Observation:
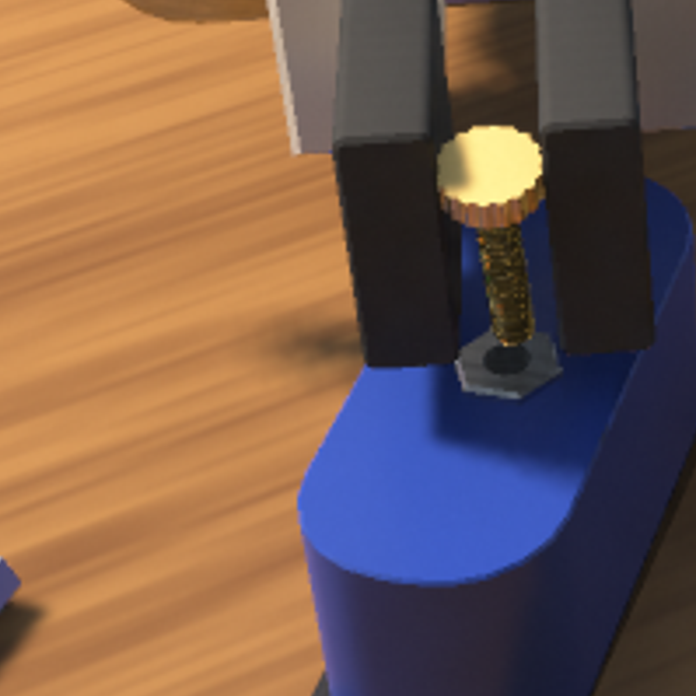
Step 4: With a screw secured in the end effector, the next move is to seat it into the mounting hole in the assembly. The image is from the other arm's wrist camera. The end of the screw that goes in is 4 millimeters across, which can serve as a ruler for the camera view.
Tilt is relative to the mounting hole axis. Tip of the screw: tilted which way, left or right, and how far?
2° to the right
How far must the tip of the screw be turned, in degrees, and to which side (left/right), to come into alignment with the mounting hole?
2 degrees, left
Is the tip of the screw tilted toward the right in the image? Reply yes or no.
yes
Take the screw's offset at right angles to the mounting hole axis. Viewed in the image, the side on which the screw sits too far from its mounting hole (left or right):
Right
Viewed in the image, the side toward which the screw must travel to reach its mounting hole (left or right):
Left
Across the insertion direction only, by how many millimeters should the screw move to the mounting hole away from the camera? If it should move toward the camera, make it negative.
+2 mm
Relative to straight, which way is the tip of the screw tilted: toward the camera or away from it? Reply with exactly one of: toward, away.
away
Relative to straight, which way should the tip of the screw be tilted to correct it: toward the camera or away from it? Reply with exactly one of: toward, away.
toward
